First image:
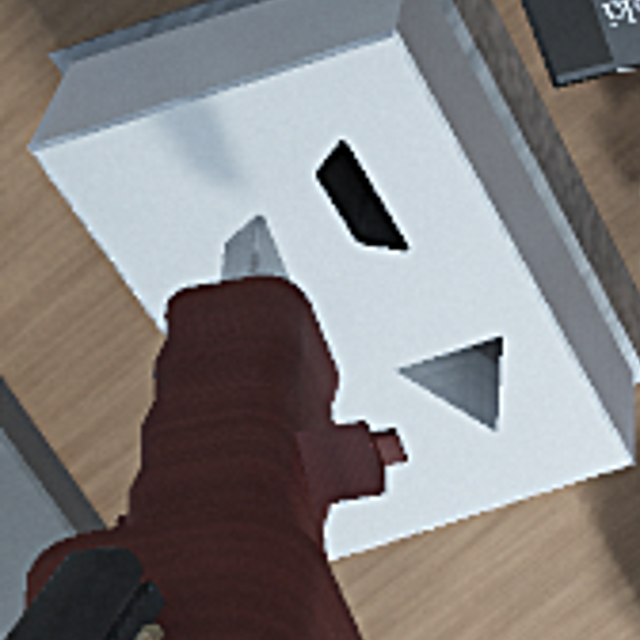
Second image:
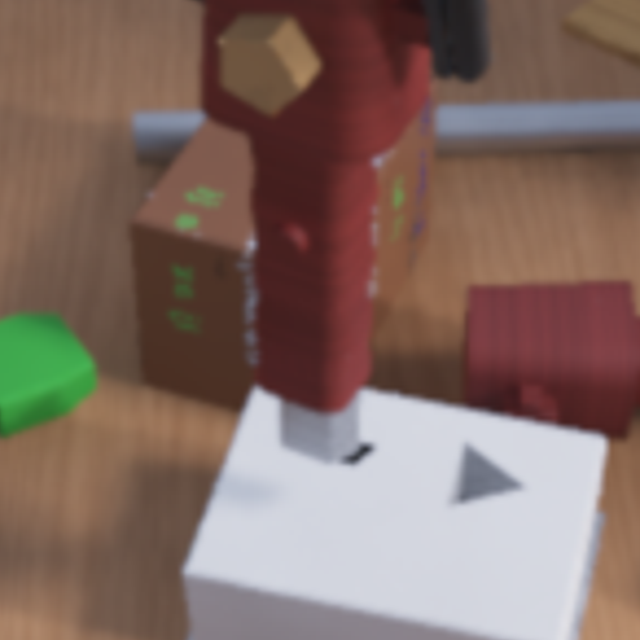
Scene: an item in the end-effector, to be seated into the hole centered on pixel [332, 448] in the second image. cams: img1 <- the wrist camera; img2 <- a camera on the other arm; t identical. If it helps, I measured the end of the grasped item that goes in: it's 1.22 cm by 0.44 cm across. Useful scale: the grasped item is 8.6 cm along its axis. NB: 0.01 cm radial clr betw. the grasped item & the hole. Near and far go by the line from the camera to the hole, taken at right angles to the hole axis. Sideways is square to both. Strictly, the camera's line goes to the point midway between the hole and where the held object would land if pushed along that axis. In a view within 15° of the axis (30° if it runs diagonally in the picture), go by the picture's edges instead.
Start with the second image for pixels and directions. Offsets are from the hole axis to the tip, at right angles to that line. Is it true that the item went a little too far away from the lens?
No
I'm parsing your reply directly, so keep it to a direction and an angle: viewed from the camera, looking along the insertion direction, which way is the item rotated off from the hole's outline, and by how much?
clockwise 11°
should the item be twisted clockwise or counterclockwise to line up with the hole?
counterclockwise
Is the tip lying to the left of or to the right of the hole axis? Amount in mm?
left, 2.8 mm
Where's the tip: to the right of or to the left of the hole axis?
left
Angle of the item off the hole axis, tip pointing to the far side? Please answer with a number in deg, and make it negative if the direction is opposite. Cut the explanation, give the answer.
-3
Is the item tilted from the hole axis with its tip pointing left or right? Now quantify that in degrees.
left, 2 degrees
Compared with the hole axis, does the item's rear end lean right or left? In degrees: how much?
right, 2 degrees
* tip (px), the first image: [263, 274]
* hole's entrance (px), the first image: [357, 202]
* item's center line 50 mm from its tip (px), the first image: [226, 569]
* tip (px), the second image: [312, 446]
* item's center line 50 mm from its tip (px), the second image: [314, 164]
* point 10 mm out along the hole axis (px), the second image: [331, 405]
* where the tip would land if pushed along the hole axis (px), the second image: [314, 492]
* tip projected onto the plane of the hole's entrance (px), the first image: [278, 223]
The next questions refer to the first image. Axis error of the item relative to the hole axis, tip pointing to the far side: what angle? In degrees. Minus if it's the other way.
2
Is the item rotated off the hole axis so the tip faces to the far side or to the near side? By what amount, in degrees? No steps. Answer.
far side, 2 degrees
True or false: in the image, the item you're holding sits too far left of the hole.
True
